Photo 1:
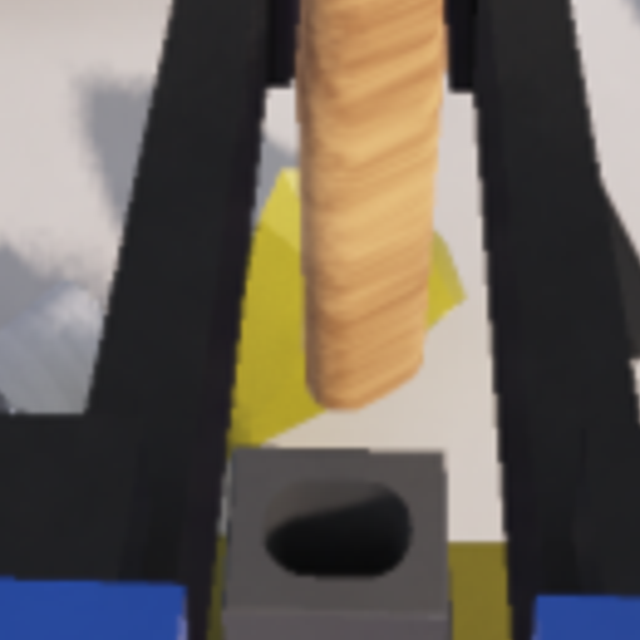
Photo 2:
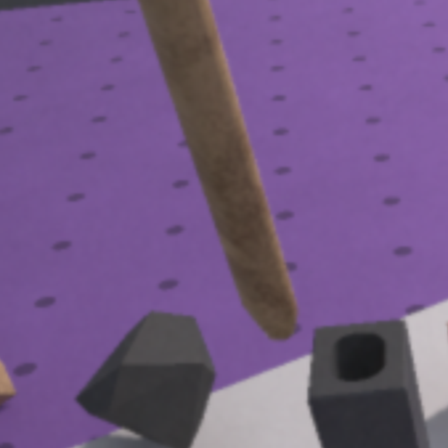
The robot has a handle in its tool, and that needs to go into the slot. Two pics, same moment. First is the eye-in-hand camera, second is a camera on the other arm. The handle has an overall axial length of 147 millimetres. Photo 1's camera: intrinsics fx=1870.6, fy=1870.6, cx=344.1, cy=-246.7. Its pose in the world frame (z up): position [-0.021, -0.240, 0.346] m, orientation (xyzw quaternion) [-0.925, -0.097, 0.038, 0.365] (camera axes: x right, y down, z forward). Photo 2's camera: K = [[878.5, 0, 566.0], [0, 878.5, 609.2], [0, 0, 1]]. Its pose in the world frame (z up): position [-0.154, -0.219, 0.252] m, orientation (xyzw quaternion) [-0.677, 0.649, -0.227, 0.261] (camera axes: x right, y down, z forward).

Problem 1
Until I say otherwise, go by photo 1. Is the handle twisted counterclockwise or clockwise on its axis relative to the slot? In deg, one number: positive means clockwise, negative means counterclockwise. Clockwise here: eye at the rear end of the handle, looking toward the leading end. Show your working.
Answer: Across its leading end, its midline runs from [331, 400] to [395, 368]
Matched to the slot, that would run from [327, 383] to [400, 385]
So it's rolled about 29° counterclockwise
=> -29
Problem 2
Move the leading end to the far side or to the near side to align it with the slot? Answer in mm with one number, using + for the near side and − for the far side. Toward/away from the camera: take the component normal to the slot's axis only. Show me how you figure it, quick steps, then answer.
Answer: Photo 1: leading end at [364, 384], slot at [337, 528]
Photo 2: leading end at [277, 329], slot at [358, 356]
Let g be the gap along the axis, d the offset away from photo 1's camera, and s the offset to the right in photo 1
s ≈ 2.4 mm
In photo 1 it looks 12.4 mm out along the axis: 0.35 g + 0.94 d - 0.02 s = 12.4
In photo 2 it looks 6.0 mm out along the axis: 0.85 g + 0.07 d + 0.52 s = 6.0
Solving: g = 4.6 mm, d = 11.5 mm
=> 11.5
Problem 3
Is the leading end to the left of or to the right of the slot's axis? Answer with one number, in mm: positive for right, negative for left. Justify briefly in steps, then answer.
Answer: Leading end at [364, 384], slot at [337, 528]
Gap along the axis ≈ 4.6 mm
Pushed straight in, it lands at [363, 405]
Its miss has a component of 25.2 px right
Scale that way ≈ 10.71 px/mm
Offset = 25.2 / 10.71 = 2.4 mm
=> 2.4
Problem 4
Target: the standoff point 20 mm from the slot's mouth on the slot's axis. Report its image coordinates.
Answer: [336, 437]
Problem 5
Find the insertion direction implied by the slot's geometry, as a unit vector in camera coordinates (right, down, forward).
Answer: [0.00, 0.68, 0.73]
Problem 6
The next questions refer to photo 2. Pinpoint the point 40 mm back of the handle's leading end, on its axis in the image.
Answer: [183, 35]
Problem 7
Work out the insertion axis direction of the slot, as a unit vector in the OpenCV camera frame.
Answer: [0.03, 0.65, 0.76]
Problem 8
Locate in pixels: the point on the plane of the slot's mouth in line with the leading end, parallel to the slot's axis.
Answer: [285, 355]
